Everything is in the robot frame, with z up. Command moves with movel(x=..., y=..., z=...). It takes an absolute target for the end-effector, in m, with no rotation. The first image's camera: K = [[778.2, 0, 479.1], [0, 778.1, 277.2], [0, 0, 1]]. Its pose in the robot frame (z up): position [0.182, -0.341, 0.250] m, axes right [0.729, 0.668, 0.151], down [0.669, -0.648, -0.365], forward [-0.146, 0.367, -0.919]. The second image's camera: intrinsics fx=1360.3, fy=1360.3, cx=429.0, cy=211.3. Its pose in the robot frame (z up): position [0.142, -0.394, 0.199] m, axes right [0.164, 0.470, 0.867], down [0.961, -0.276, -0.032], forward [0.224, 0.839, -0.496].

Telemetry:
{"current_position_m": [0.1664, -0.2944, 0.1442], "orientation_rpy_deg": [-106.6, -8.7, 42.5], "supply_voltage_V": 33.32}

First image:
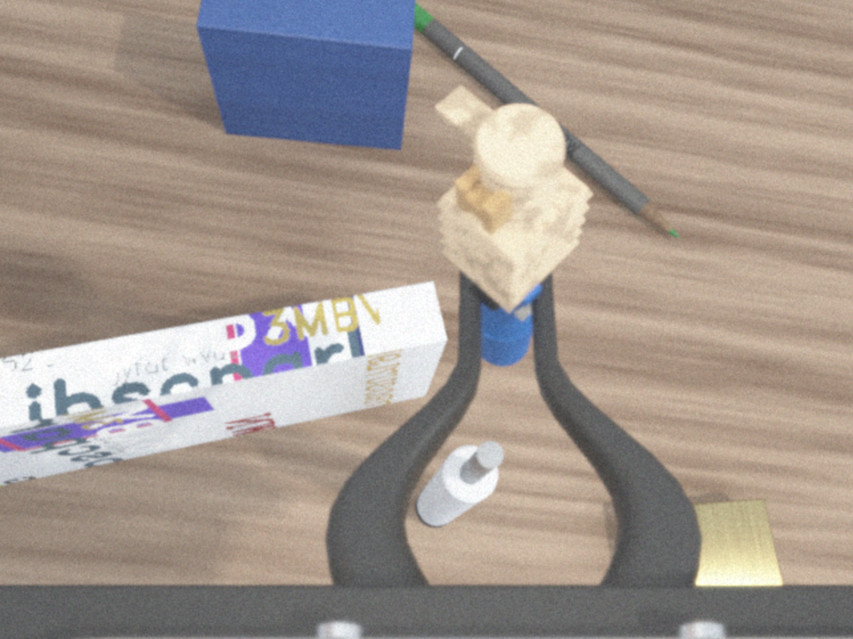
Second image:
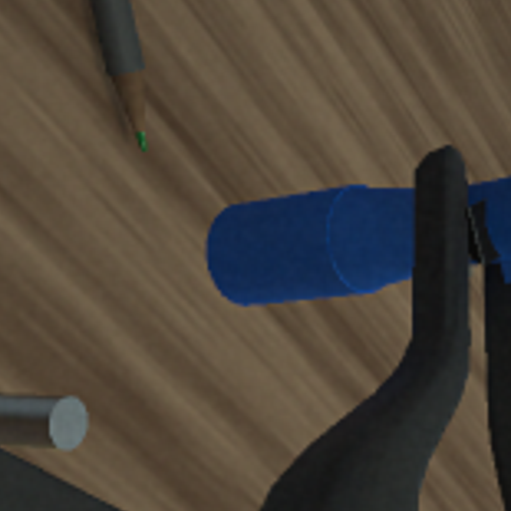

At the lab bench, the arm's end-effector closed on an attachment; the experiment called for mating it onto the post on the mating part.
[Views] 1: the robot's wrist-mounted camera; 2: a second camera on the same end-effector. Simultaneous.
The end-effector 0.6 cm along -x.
movel(x=0.1604, y=-0.2944, z=0.1442)
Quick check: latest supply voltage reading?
33.32 V
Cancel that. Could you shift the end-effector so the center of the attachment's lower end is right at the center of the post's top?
movel(x=0.1787, y=-0.3077, z=0.1305)
